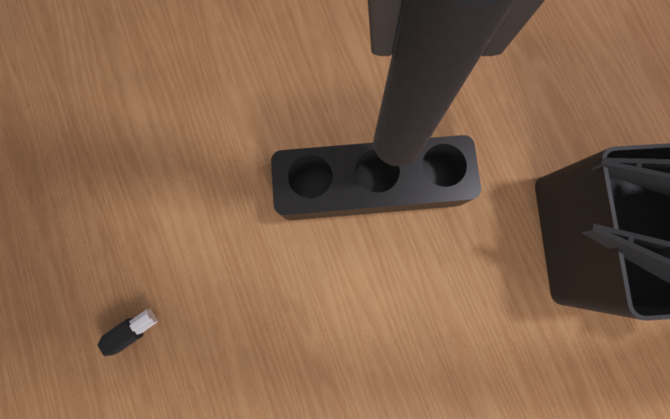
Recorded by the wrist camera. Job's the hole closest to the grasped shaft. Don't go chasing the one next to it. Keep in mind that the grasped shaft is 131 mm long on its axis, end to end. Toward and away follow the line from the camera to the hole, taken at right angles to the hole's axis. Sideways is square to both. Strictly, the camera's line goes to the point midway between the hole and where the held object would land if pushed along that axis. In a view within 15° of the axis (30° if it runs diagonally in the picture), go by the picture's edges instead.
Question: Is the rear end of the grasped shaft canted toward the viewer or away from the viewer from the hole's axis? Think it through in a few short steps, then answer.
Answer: If it were straight, the grasped shaft would be seen about 21° from end-on
It's seen about 23° from end-on
Its rear end leans 23 - 21 = 2° away from the viewer, so its leading end points toward the viewer
Answer: Away
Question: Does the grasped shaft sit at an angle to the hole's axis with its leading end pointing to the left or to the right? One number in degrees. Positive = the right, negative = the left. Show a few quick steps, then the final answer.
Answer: Leading end at (397, 142)
50 mm back along its center line: (413, 104)
If it were straight, that would be at (414, 107)
The difference has a component of 2.1 px to the left
At about 2.07 px/mm, that's 2.1 / 2.07 = 1.0 mm
Its rear end leans asin(1.0 / 50) = 1° that way, so its leading end points to the right
Answer: +1
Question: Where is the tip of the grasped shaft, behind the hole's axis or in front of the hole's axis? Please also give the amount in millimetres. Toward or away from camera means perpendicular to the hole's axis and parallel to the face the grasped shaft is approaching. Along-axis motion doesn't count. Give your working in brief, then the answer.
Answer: Leading end at (397, 142), hole at (377, 170)
Gap along the axis ≈ 39.6 mm
Pushed straight in, it lands at (389, 160)
Its miss has a component of 13.6 px away from the viewer
Scale that way ≈ 1.32 px/mm
Offset = 13.6 / 1.32 = 10.3 mm
Answer: Behind, 10.3 mm
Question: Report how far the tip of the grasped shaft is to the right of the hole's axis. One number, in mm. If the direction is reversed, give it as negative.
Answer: +5.1
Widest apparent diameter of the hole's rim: 44 px
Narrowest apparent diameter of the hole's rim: 43 px
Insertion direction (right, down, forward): [0.00, 0.15, 0.99]
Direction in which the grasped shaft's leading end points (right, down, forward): [0.01, 0.19, 0.98]
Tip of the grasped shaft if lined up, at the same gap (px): (384, 154)
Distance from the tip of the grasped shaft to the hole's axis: 11.5 mm
